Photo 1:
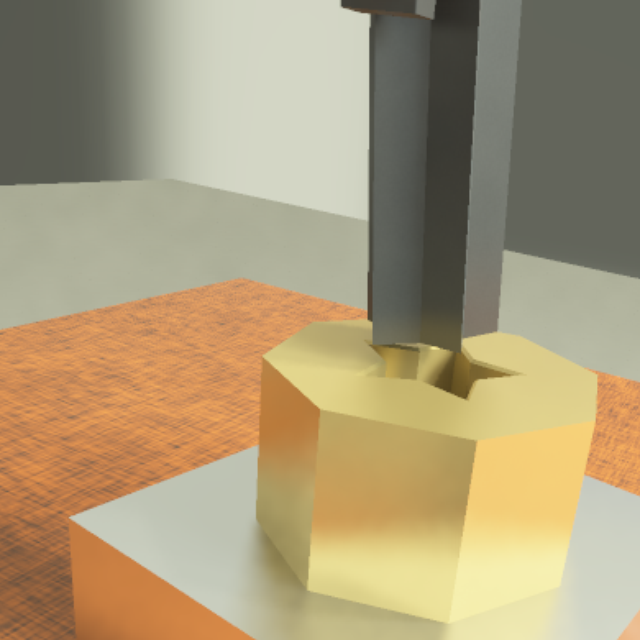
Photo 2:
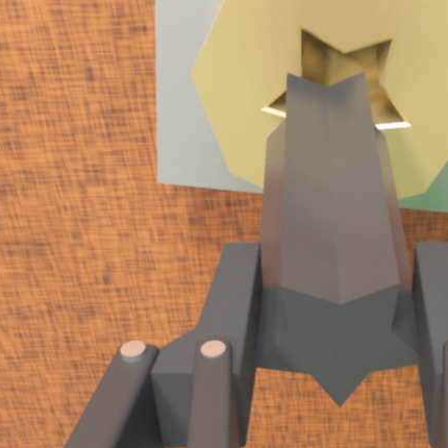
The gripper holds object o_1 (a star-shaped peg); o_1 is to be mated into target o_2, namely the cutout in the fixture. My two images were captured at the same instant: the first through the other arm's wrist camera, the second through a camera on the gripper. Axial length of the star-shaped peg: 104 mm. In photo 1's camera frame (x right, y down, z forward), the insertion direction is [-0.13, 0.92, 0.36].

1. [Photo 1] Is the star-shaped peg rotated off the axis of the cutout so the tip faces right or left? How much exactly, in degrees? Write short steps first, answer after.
Tip at (427, 331)
50 mm back along its center line: (434, 150)
If it were straight, that would be at (449, 152)
The difference has a component of 15.2 px left
At about 3.78 px/mm, that's 15.2 / 3.78 = 4.0 mm
Its back end leans asin(4.0 / 50) = 5° that way, so its tip points right
Answer: right, 5 deg
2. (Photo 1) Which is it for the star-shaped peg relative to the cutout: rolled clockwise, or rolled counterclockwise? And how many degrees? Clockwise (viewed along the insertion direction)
counterclockwise, 7 deg
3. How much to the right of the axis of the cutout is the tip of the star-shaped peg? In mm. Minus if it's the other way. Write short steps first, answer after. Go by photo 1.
Tip at (427, 331), cutout at (434, 364)
Gap along the axis ≈ 7.5 mm
Pushed straight in, it lands at (424, 356)
Its miss has a component of 10.9 px left
Scale that way ≈ 3.46 px/mm
Offset = 10.9 / 3.46 = 3.2 mm
Answer: -3.2
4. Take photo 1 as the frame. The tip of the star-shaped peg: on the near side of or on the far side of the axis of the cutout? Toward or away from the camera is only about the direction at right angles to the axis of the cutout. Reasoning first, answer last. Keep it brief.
Photo 1: tip at (427, 331), cutout at (434, 364)
Photo 2: tip at (326, 119), cutout at (339, 94)
Let g be the gap along the axis, d the offset away from photo 1's camera, and s the offset to the right in photo 1
s ≈ -3.1 mm
In photo 1 it looks 9.2 mm out along the axis: 0.94 g + 0.33 d = 9.2
In photo 2 it looks -4.3 mm across the axis (right is positive): -0.9 d - 0.44 s = -4.3
Solving: g = 7.6 mm, d = 6.3 mm
Answer: far side
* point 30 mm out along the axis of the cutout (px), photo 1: (448, 260)
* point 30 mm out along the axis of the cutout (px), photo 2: (339, 132)
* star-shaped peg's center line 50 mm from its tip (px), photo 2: (331, 205)
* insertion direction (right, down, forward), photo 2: [0.00, -0.55, 0.84]
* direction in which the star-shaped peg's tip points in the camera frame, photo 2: [-0.04, -0.60, 0.80]
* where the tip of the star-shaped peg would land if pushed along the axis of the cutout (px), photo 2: (326, 110)
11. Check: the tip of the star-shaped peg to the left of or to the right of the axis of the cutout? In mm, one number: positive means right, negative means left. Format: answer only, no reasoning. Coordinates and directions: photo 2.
-4.1
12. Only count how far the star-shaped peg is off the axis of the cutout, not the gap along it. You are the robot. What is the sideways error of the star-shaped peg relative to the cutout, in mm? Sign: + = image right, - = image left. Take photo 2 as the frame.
-4.1 mm
